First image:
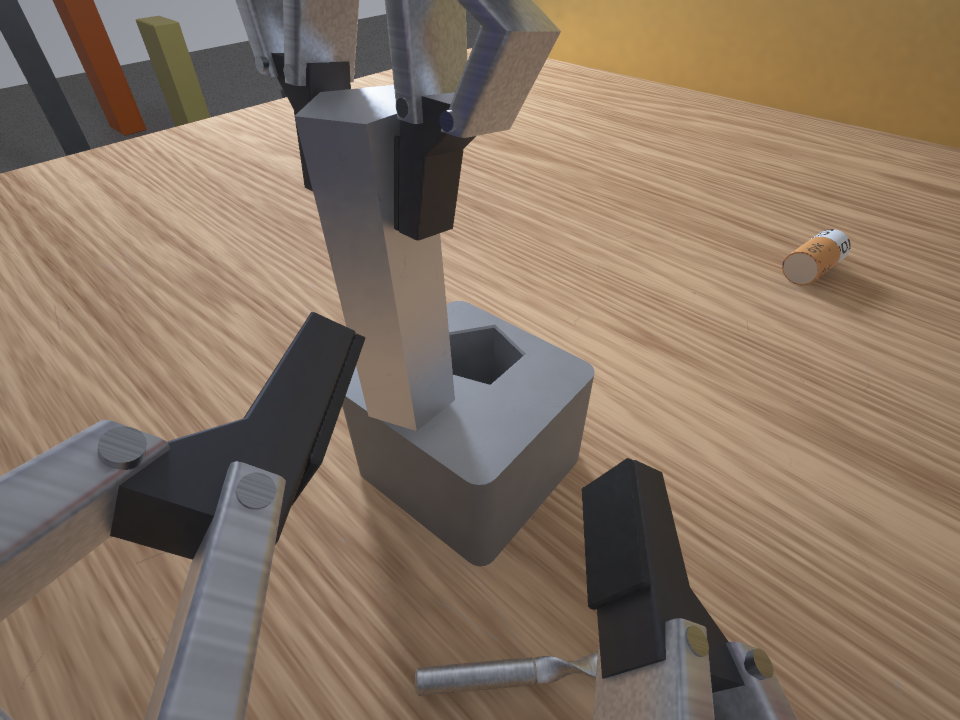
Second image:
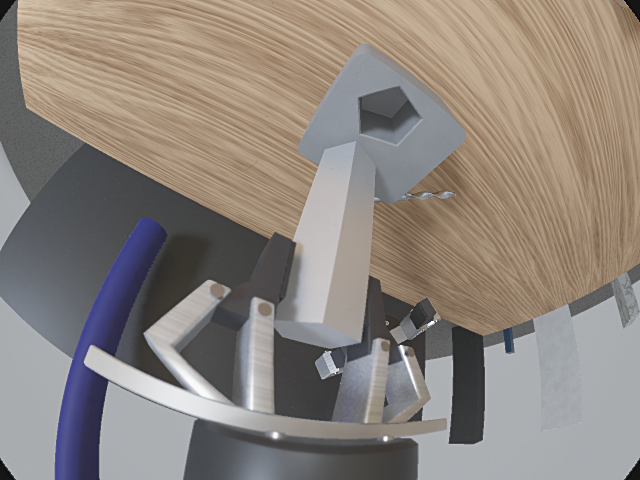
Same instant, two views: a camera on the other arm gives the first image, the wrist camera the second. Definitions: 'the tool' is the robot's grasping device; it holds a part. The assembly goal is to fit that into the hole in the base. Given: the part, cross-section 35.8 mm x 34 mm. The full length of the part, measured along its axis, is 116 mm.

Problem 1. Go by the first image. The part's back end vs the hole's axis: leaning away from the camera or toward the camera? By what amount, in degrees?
Away, 1 deg
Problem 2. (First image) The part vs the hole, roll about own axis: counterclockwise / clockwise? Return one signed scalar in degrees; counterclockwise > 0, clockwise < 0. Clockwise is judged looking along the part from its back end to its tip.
-1
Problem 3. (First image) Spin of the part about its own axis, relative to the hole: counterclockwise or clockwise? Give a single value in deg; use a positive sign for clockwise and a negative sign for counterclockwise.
+1
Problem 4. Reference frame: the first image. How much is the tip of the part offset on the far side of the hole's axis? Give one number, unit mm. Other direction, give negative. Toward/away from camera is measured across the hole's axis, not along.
-29
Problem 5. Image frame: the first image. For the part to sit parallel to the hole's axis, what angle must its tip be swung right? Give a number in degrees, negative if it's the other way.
-1
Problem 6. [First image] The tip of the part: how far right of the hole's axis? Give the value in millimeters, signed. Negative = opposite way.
-31
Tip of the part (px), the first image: (410, 398)
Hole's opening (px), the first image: (478, 352)
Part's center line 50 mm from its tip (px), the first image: (394, 299)
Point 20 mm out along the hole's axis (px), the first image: (478, 318)
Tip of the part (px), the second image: (348, 163)
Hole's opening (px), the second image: (387, 117)
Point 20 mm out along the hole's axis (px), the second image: (390, 131)
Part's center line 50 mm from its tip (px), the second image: (338, 214)
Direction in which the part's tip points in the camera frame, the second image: [0.19, -0.77, 0.61]
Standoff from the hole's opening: 3 mm
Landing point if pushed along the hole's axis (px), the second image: (348, 161)
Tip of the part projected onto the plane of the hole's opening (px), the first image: (411, 403)
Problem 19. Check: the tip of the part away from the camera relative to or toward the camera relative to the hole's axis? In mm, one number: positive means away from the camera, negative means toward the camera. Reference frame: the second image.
+35
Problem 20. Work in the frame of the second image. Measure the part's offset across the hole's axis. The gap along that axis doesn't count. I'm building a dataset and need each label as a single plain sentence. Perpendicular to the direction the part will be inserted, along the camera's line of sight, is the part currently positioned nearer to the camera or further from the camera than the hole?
It is positioned further from the camera.
